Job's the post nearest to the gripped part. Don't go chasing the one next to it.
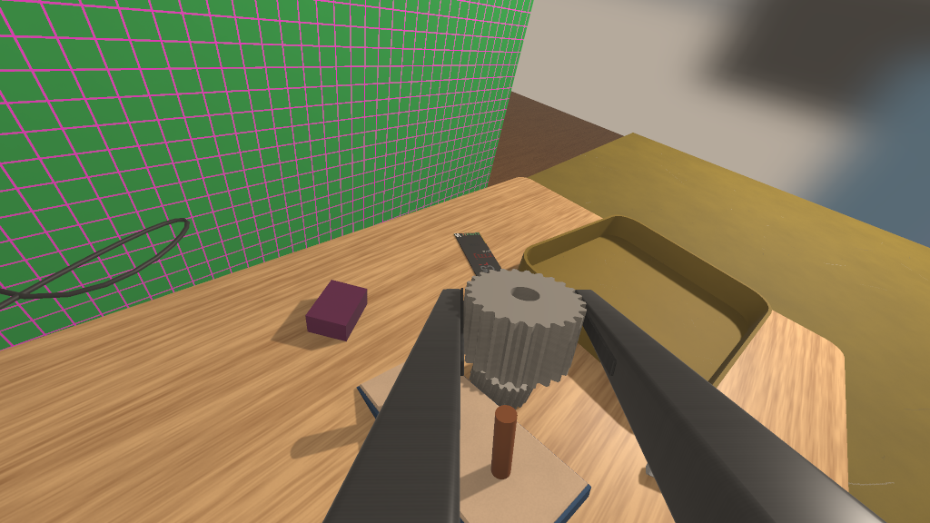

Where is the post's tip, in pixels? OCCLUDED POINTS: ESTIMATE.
[506, 413]

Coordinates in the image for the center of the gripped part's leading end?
[514, 348]

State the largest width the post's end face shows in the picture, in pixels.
23 px

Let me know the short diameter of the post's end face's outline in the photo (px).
18 px

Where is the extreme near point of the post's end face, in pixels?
[505, 423]

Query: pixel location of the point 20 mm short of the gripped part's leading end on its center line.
[524, 297]

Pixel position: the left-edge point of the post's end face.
[495, 412]

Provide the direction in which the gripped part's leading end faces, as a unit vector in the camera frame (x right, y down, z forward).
[-0.10, 0.90, 0.41]

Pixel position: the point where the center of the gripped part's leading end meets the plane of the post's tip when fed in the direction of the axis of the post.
[507, 415]

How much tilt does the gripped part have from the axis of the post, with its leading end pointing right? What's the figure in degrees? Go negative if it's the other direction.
-4

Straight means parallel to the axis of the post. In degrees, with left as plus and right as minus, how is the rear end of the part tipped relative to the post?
-4°

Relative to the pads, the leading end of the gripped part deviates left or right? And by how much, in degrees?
Left, 5°

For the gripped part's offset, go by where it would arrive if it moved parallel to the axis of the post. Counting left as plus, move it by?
0.6 mm

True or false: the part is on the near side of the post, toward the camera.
True

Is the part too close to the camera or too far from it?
Too close

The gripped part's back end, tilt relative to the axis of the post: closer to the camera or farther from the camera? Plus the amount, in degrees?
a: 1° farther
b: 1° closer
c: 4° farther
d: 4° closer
c
